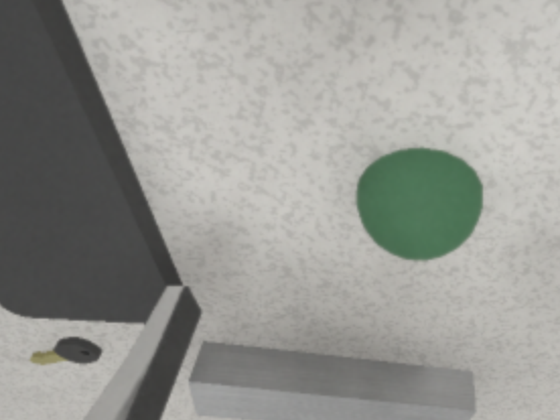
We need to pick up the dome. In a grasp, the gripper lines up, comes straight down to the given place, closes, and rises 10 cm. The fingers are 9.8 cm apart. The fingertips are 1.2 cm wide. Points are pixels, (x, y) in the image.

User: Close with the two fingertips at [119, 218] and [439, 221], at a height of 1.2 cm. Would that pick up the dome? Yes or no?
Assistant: No
